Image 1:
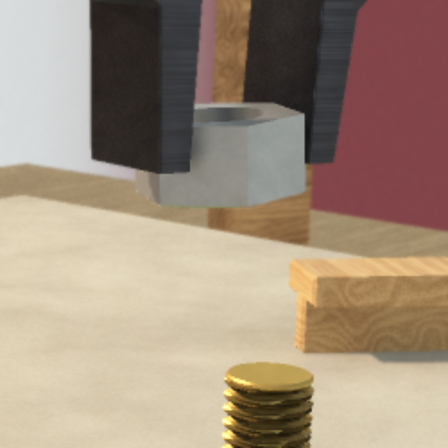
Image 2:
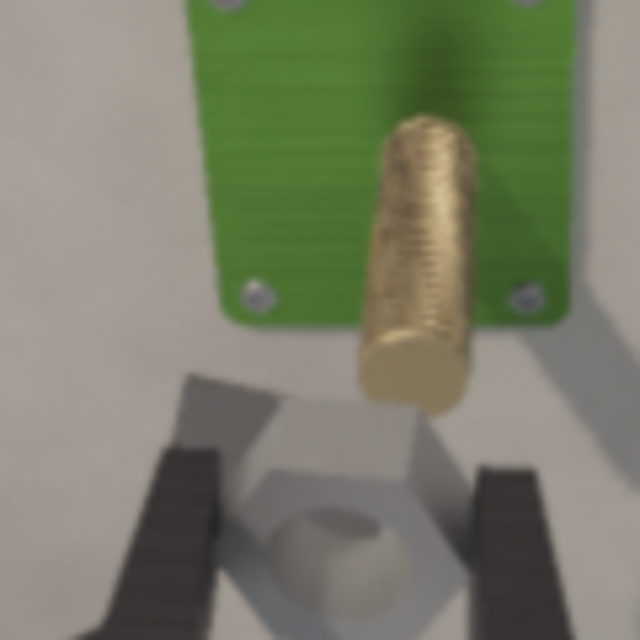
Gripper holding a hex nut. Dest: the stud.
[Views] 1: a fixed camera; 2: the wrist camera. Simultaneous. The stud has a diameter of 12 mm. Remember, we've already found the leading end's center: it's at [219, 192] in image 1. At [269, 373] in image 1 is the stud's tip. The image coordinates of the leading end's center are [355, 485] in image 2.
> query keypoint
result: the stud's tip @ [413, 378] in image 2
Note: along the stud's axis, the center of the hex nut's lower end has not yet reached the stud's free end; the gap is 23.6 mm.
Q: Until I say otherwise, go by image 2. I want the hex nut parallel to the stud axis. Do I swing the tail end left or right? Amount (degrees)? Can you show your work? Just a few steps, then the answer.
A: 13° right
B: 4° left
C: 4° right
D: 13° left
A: Leading end at [355, 485]
10 mm back along its center line: [338, 563]
If it were straight, that would be at [346, 566]
The difference has a component of 8.2 px left
At about 12.01 px/mm, that's 8.2 / 12.01 = 0.7 mm
Its tail end leans asin(0.7 / 10) = 4° that way, so its leading end points right
Final answer: C
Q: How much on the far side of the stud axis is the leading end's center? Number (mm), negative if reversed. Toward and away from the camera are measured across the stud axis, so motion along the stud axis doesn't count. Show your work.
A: Image 2: leading end at [355, 485], stud at [413, 378]
Image 1: leading end at [219, 192], stud at [269, 373]
Let g be the gap along the axis, d the offset away from image 2's camera, and s the offset to the right in image 2
s ≈ -4.5 mm
In image 2 it looks 9.8 mm out along the axis: 0.62 g + 0.78 d + 0.02 s = 9.8
In image 1 it looks 22.9 mm out along the axis: 0.96 g - 0.18 d + 0.19 s = 22.9
Solving: g = 23.6 mm, d = -6.1 mm
Final answer: -6.1
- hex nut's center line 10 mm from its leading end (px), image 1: [217, 116]
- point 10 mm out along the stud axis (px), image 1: [273, 299]
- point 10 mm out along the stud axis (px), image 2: [408, 443]
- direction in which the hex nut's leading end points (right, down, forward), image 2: [0.16, -0.49, 0.85]
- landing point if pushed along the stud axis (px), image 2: [373, 326]
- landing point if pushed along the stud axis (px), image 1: [212, 368]
